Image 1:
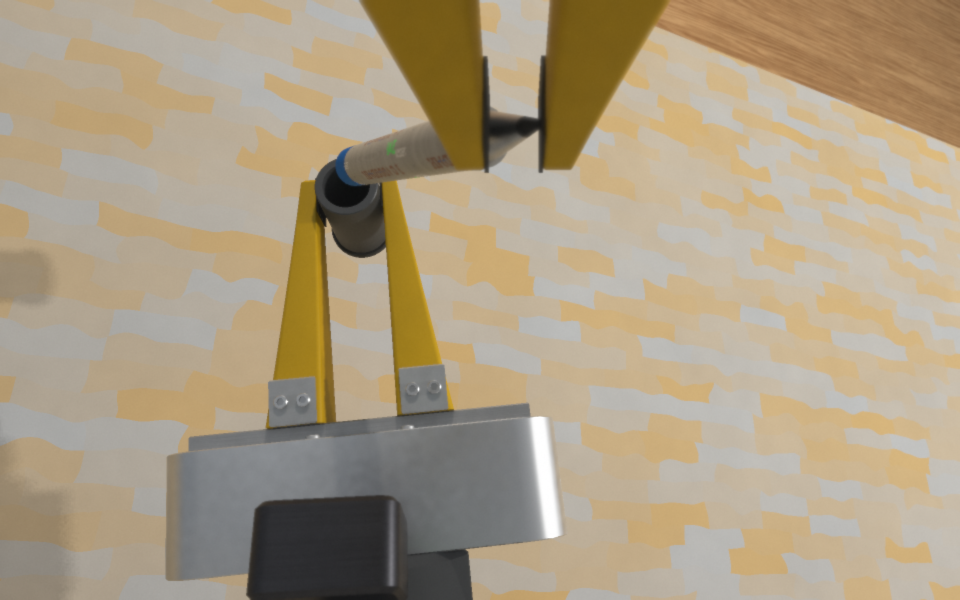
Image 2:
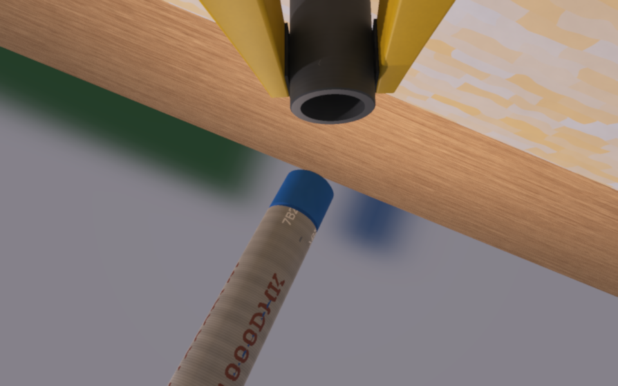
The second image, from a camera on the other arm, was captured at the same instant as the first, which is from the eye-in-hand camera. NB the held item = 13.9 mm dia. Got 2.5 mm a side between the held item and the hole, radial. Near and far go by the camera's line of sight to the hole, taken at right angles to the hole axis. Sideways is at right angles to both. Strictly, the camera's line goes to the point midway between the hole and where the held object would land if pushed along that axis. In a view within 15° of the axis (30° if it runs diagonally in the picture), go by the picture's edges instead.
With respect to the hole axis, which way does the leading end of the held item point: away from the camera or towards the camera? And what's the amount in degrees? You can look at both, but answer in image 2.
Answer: Away, 23.7°
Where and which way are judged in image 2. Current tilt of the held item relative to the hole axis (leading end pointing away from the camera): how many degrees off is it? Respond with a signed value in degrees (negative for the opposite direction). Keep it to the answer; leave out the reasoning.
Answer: 23.7
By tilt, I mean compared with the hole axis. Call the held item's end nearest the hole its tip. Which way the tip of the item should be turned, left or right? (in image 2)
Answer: It should be turned to the left.
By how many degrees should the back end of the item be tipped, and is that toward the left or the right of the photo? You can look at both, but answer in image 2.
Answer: 22.4°, toward the right.
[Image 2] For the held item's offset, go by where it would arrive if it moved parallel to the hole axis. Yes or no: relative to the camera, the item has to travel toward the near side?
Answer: No
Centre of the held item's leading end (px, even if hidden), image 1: (353, 166)
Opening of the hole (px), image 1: (346, 185)
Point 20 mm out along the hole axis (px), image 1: (337, 162)
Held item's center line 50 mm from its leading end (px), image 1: (398, 156)
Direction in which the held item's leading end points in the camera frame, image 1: [-0.44, -0.12, 0.89]
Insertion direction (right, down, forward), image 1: [-0.03, 0.26, 0.97]
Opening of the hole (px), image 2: (332, 108)
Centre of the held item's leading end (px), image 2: (311, 184)
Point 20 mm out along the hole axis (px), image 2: (334, 174)
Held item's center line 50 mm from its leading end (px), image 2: (220, 359)
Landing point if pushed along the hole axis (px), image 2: (310, 103)
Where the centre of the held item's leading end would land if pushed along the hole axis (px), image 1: (362, 193)
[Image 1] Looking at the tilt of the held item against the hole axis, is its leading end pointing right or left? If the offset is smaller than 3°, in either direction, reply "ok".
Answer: Left
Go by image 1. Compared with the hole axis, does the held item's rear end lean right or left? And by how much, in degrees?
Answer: Right, 15.2°
